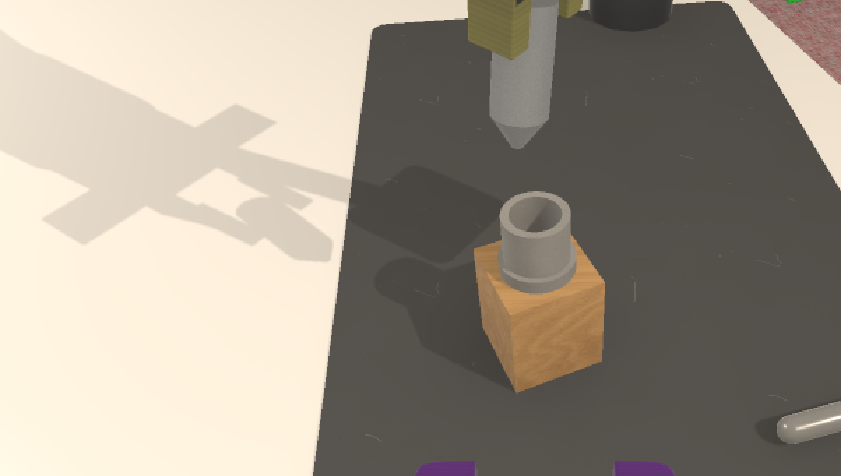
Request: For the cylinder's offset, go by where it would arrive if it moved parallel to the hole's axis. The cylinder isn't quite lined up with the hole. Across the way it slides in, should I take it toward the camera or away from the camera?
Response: away
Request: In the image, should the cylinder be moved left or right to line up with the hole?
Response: Right
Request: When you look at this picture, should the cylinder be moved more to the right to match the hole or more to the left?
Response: right
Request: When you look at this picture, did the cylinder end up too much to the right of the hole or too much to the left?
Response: left
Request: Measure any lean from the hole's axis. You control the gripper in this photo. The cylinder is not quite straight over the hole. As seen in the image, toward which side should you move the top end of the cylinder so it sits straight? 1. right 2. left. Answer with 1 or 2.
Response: 2
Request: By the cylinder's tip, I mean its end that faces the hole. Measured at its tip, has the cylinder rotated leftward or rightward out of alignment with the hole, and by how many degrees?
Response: Leftward, 6°
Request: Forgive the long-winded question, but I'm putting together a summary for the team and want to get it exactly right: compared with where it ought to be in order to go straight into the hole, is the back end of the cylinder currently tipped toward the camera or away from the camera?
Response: Away
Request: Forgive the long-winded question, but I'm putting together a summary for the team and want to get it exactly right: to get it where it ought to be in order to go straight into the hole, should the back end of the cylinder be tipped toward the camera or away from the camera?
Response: Toward
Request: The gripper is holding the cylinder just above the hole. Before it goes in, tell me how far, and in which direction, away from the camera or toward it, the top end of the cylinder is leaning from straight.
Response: 9 degrees, away from the camera
